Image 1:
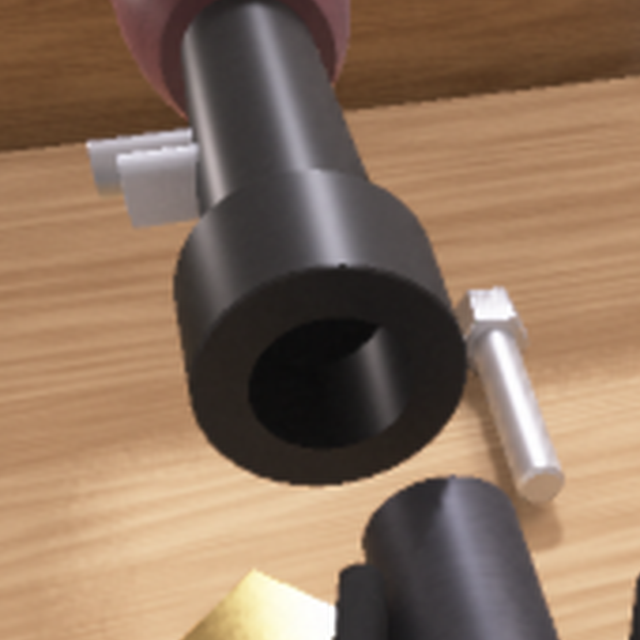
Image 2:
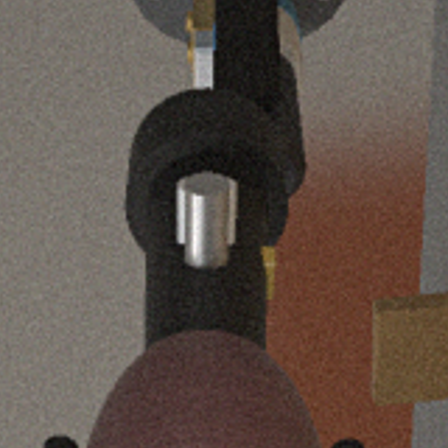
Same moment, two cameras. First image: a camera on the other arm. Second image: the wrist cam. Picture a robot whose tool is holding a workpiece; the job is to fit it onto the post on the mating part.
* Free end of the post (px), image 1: (435, 518)
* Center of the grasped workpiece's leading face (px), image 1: (332, 386)
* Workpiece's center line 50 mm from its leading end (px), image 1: (258, 96)
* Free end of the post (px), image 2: (264, 175)
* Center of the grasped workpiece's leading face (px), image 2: (207, 162)
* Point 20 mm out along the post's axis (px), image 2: (268, 239)
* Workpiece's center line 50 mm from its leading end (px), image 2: (205, 353)
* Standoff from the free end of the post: 8.8 mm
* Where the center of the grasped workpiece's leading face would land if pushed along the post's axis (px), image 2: (207, 136)
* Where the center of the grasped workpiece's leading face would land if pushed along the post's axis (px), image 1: (348, 452)
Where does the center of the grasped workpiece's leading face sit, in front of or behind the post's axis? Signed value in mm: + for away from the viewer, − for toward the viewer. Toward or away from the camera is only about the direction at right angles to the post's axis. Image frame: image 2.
-7.9
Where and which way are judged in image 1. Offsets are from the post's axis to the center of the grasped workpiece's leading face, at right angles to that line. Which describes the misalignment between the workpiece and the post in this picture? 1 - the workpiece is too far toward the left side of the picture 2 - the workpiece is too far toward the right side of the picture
1
